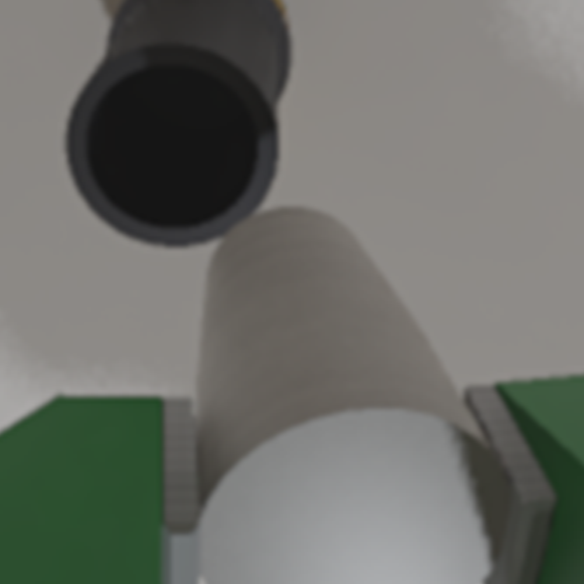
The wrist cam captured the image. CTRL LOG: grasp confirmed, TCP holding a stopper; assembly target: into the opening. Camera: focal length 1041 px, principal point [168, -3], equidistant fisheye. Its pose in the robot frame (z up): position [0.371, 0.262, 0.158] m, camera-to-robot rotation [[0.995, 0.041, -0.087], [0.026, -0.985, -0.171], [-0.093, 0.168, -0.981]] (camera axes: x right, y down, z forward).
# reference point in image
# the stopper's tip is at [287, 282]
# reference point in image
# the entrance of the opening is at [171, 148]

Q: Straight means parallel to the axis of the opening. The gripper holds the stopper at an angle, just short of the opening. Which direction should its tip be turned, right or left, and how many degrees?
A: Right, 6 degrees
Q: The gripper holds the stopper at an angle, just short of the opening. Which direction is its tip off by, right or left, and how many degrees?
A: Left, 6 degrees
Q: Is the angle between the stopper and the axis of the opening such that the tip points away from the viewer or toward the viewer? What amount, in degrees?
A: Away, 1°
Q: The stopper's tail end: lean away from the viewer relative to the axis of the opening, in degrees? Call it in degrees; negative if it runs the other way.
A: -1
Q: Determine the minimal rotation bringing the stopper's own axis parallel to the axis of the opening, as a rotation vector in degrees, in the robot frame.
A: [0, -6, 0]
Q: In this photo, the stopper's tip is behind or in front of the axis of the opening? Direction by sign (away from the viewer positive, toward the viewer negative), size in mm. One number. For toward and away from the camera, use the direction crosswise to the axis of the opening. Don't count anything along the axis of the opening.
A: 6.0
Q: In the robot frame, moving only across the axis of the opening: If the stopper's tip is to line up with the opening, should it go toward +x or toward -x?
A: -x
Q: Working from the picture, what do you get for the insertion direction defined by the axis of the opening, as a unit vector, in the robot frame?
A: [0.00, 0.00, -1.00]
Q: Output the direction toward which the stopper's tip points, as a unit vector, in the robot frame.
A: [-0.10, -0.01, -0.99]
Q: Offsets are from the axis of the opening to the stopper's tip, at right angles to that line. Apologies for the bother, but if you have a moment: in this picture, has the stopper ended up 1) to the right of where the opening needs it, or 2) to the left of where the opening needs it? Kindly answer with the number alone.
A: 1
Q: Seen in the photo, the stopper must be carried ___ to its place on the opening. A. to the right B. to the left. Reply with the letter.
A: B
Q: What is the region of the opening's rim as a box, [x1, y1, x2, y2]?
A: [85, 64, 258, 229]
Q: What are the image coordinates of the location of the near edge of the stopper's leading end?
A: [297, 206]
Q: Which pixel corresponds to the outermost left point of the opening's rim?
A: [85, 138]
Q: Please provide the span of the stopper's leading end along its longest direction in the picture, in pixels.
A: 164 px
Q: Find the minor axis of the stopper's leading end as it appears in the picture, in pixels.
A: 145 px
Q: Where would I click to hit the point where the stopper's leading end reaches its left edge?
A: [205, 277]
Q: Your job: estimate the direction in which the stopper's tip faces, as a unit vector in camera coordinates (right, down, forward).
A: [-0.01, -0.16, 0.99]
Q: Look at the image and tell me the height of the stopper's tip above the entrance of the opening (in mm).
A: 16.0 mm
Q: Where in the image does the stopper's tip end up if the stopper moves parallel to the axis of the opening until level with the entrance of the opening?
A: [285, 216]
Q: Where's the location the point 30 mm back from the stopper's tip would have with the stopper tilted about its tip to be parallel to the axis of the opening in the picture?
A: [292, 483]
